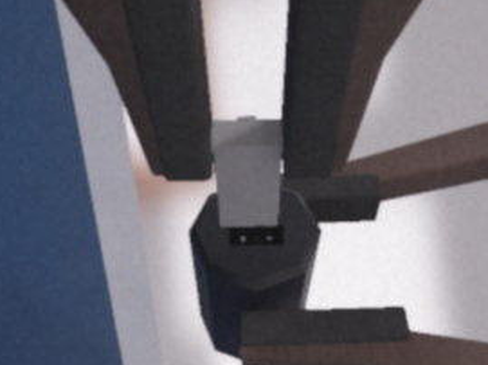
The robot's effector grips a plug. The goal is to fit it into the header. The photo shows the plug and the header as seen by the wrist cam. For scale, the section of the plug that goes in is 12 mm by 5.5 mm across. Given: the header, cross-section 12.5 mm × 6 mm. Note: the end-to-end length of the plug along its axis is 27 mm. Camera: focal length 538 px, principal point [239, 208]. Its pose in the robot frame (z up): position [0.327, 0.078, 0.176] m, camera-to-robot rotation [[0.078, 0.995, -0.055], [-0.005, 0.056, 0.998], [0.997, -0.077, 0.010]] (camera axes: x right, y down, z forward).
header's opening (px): [256, 234]
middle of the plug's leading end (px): [248, 215]
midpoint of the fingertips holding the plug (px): [247, 153]
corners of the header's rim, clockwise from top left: [228, 224], [282, 223], [284, 245], [228, 245]
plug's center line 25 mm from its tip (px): [247, 139]
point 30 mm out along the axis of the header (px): [259, 143]
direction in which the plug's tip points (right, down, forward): [0.02, 0.54, 0.84]
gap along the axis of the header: 9.0 mm
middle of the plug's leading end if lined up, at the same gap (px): [257, 211]
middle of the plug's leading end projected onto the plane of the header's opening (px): [248, 239]
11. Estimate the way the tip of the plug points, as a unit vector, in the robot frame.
[0.50, 0.87, -0.01]
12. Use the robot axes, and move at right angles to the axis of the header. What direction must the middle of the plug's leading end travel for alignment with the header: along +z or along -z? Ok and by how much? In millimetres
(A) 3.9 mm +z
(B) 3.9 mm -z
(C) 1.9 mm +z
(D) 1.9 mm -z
C
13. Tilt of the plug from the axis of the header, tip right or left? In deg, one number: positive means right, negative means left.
+1
